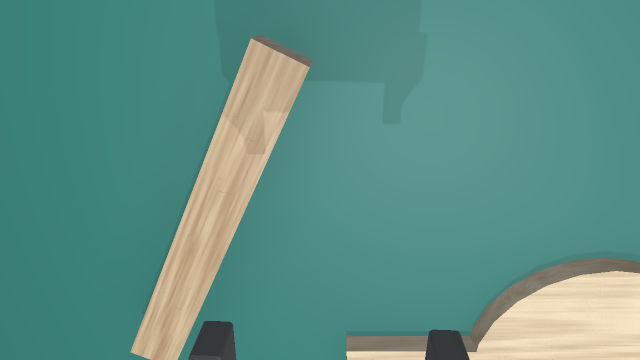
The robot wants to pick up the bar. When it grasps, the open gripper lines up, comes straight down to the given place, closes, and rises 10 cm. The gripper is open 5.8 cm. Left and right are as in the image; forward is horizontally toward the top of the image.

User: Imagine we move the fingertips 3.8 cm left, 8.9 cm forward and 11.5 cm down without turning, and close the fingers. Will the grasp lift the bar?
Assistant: No.

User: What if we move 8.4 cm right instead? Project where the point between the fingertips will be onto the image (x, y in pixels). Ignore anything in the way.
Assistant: (611, 359)

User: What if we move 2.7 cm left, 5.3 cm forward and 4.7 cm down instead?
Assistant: (259, 136)
